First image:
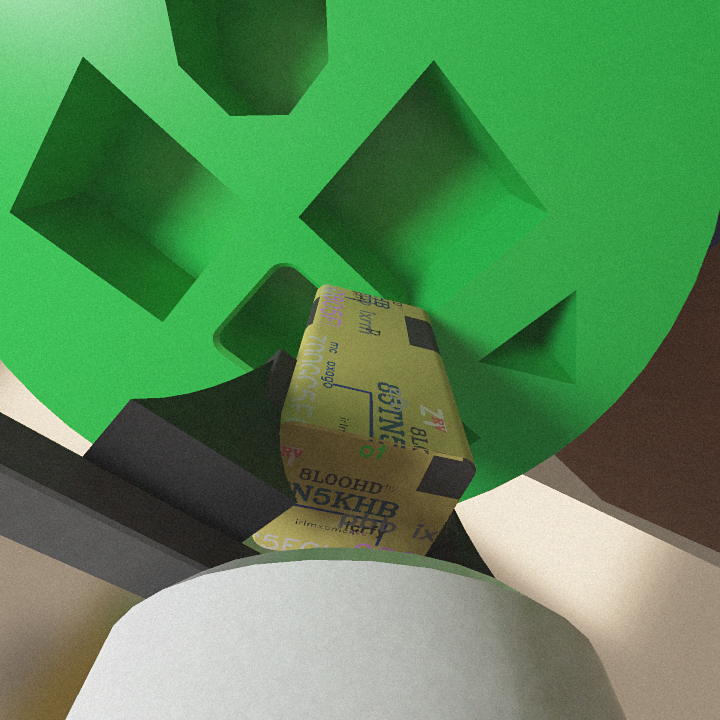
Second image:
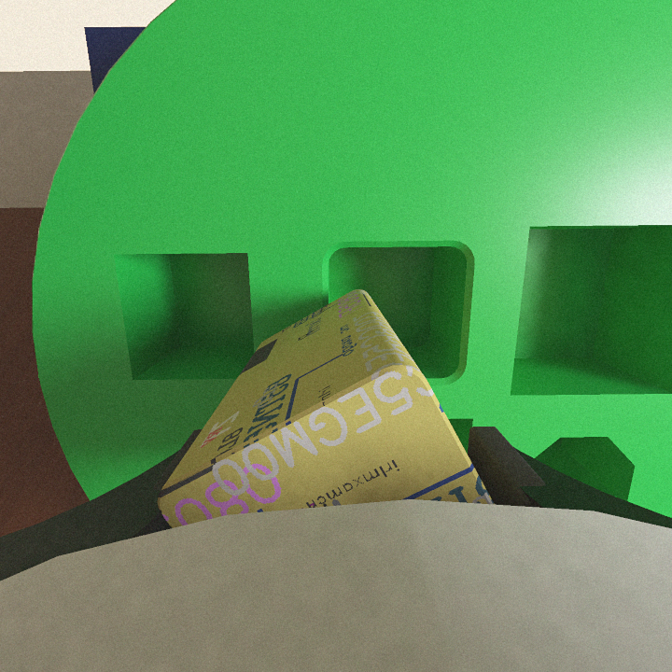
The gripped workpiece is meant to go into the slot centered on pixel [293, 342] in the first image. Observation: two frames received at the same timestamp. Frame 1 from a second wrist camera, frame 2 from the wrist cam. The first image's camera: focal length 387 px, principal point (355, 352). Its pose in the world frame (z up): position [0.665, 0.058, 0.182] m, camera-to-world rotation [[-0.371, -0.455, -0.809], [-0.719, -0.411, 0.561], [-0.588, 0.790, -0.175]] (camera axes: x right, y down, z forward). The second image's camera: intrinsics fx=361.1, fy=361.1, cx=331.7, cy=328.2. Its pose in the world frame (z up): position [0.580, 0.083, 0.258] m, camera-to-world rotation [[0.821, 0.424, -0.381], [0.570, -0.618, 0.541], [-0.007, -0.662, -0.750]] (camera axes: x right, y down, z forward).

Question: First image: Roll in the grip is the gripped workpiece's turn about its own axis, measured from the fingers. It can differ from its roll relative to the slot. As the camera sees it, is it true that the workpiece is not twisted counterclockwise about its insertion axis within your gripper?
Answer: No
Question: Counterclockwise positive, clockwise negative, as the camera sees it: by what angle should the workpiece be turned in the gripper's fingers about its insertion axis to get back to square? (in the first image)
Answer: -29°
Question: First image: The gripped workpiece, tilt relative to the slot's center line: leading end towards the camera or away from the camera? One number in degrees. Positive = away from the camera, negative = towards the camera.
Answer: 0
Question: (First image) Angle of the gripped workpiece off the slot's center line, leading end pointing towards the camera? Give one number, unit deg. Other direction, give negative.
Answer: 0
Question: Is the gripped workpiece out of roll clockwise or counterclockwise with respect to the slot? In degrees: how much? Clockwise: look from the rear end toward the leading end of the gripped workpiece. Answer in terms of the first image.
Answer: 29° counterclockwise
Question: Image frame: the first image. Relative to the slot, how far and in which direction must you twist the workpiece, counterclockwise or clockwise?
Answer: Twist it 29° clockwise.
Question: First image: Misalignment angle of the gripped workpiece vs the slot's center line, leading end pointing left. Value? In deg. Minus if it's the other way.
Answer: 0
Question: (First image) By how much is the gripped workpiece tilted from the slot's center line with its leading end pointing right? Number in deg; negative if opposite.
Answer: 0
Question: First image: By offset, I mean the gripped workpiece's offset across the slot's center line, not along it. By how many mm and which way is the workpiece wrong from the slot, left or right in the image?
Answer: 27.3 mm right
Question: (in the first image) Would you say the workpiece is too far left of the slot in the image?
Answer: No
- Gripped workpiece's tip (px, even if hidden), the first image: (360, 345)
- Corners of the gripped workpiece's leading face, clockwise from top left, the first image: (320, 282), (429, 311), (395, 397), (299, 375)
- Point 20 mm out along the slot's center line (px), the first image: (284, 368)
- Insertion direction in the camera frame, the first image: [0.03, -0.51, 0.86]
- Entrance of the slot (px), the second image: (396, 316)
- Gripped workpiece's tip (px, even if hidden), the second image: (338, 367)
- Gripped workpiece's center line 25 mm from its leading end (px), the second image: (340, 397)
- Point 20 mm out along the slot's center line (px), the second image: (408, 330)
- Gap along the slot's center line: 0.2 mm
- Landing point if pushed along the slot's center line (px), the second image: (338, 367)
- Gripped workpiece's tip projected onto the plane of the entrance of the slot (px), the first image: (360, 344)
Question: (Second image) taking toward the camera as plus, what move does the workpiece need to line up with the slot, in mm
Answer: +10.8 mm
